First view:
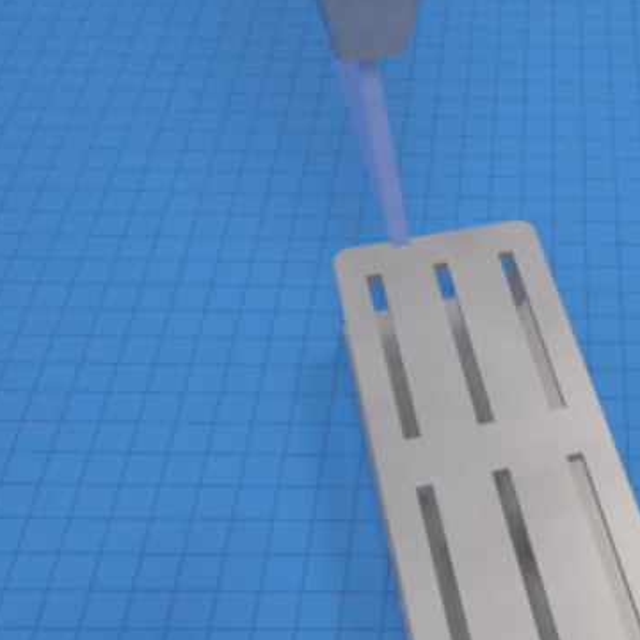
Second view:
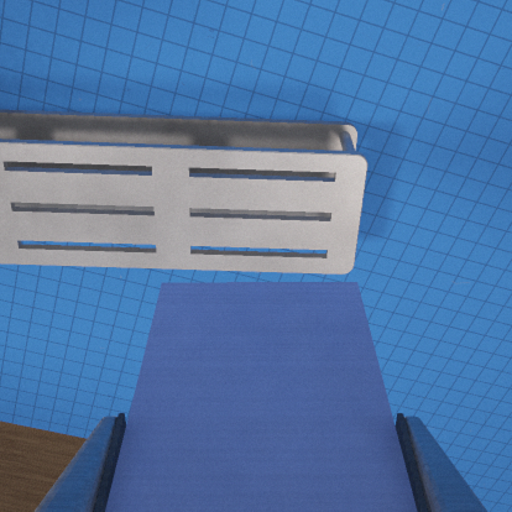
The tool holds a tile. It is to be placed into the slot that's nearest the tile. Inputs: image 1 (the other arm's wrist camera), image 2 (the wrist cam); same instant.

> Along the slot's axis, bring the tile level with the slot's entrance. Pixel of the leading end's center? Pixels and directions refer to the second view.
(260, 176)
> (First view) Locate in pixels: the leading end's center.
(373, 159)
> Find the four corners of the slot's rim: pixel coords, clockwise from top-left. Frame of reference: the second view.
(188, 167), (336, 172), (335, 181), (189, 177)
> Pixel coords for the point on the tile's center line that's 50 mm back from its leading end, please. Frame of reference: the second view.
(260, 425)
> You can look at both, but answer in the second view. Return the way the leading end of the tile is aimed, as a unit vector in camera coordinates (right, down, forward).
[-0.01, -0.40, 0.92]
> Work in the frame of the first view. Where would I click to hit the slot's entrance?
(391, 351)
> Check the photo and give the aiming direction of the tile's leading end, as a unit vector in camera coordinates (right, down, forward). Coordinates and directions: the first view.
[0.02, 0.67, 0.74]
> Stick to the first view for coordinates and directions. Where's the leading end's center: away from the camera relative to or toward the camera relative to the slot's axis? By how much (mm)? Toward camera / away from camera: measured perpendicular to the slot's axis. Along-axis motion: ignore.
toward, 0.9 mm
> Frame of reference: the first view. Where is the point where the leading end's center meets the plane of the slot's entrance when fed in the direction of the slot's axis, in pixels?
(395, 354)
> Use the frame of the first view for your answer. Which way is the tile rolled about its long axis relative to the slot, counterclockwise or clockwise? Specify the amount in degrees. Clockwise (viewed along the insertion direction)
counterclockwise, 2°
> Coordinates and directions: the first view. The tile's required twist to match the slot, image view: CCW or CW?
CW
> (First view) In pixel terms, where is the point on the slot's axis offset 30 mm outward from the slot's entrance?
(382, 273)
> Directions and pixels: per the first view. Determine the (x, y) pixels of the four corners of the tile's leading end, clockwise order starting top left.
(340, 85), (355, 82), (410, 244), (393, 248)
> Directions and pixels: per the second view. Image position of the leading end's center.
(259, 286)
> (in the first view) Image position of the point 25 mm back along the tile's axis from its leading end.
(355, 69)
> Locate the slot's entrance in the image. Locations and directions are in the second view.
(262, 174)
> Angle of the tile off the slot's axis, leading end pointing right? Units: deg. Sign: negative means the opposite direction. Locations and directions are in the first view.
3
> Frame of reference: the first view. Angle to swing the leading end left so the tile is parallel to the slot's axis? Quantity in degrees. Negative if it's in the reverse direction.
3
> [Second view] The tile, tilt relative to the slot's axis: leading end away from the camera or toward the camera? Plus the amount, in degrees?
away, 3°
